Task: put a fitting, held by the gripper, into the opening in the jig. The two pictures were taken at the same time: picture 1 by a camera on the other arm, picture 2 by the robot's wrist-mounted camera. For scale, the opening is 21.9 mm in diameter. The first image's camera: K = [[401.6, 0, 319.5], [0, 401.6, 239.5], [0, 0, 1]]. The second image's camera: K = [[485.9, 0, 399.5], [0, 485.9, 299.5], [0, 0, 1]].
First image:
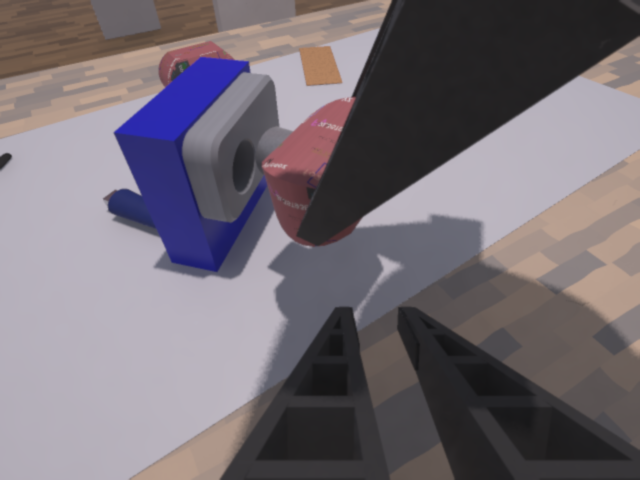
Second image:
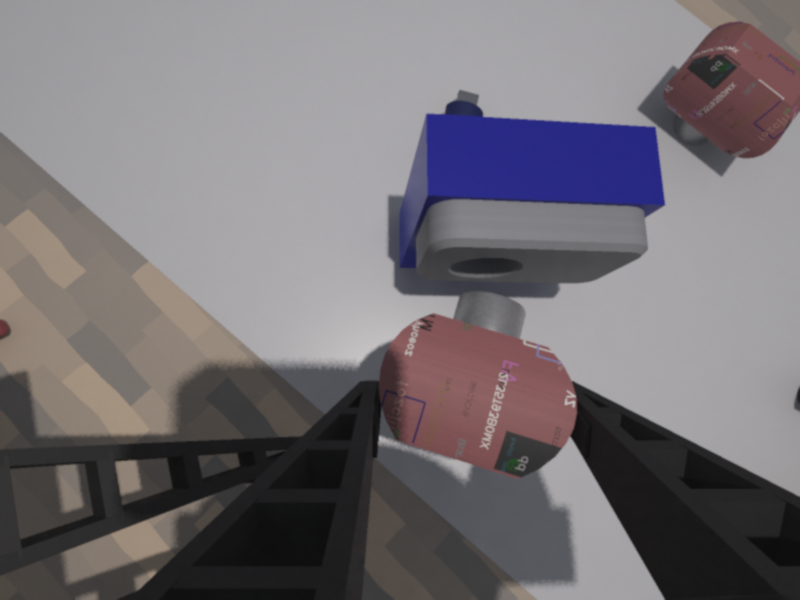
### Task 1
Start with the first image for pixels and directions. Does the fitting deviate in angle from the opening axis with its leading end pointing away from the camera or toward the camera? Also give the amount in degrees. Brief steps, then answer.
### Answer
If it were straight, the fitting would be seen about 70° from end-on
It's seen about 55° from end-on
Its tail end leans 70 - 55 = 15° toward the camera, so its leading end points away from the camera
Answer: 15° away

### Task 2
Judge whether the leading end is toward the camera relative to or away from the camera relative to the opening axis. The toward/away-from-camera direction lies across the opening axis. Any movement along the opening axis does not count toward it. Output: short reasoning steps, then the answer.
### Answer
The first image: leading end at (271, 151), opening at (244, 166)
The second image: leading end at (492, 303), opening at (485, 268)
Let g be the gap along the axis, d the offset away from the first image's camera, and s the offset downward in the first image
s ≈ -7.6 mm
In the first image it looks 9.2 mm out along the axis: 0.92 g + 0.4 d + 0.01 s = 9.2
In the second image it looks 1.7 mm across the axis (right is positive): 0.59 d - 0.8 s = 1.7
Solving: g = 13.3 mm, d = -7.4 mm
Answer: toward

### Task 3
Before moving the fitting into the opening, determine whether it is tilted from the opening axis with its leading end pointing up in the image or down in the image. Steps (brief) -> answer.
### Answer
Leading end at (271, 151)
20 mm back along its center line: (314, 165)
If it were straight, that would be at (321, 158)
The difference has a component of 8.6 px down in the image
At about 2.75 px/mm, that's 8.6 / 2.75 = 3.1 mm
Its tail end leans asin(3.1 / 20) = 9° that way, so its leading end points up in the image
Answer: up

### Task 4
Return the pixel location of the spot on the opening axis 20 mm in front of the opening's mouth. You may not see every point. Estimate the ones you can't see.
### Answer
(290, 173)

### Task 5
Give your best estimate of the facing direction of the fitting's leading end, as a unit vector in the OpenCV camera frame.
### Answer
[-0.84, -0.36, 0.41]

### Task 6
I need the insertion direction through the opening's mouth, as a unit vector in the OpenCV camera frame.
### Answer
[-0.96, -0.18, 0.20]

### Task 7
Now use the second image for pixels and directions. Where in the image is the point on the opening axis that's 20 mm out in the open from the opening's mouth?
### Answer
(487, 332)

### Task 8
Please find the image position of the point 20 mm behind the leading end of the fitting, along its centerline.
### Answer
(474, 371)

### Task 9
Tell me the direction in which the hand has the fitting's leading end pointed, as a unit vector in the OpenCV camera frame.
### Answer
[0.29, -0.92, 0.26]

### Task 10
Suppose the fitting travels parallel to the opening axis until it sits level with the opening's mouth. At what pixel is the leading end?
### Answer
(490, 258)

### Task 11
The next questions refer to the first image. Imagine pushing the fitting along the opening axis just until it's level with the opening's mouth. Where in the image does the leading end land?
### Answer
(239, 146)
